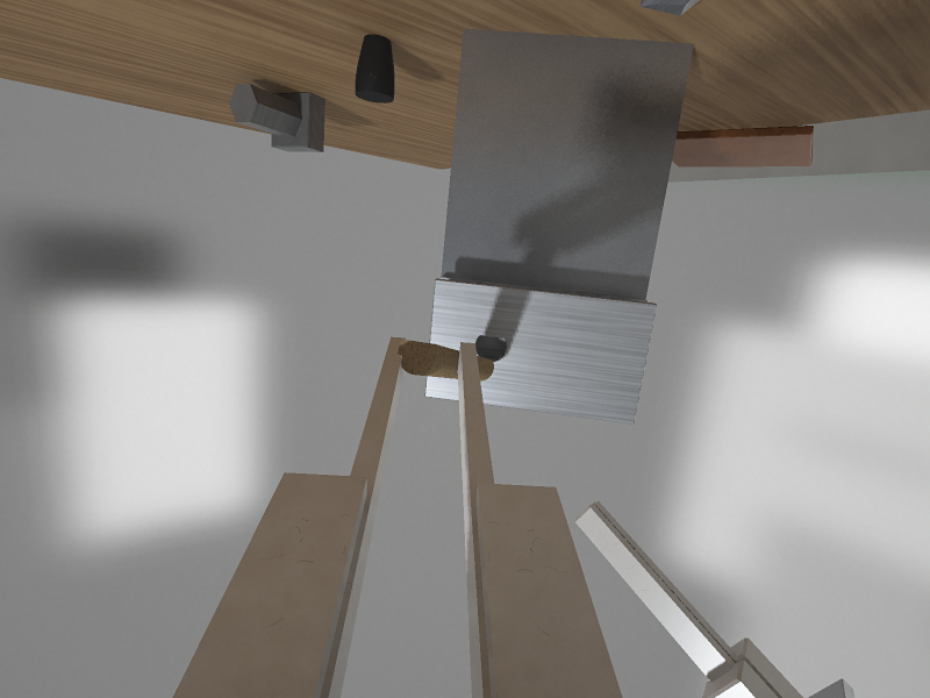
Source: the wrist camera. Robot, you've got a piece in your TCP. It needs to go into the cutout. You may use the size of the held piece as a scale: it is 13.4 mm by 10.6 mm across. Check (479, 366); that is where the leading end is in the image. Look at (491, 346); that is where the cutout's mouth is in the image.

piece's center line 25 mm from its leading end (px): (463, 363)
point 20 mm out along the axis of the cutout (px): (488, 355)
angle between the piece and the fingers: 34.9°

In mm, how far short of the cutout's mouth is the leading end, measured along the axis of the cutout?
Can't tell exactly from nearly end-on: about 0 to 21 mm. A side view would settle it.
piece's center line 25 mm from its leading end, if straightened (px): (475, 381)
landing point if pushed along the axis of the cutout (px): (481, 360)

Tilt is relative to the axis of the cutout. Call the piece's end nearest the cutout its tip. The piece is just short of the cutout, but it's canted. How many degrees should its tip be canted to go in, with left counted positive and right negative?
+11.7°

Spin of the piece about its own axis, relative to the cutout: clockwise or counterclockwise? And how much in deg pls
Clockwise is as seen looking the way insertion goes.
0.0°

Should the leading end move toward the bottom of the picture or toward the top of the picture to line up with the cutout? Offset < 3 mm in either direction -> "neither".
up

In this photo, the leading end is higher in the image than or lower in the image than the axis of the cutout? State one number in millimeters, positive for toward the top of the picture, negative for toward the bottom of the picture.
-7.0

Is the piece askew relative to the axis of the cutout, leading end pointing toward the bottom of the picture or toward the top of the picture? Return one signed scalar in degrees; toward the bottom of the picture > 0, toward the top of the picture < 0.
16.9
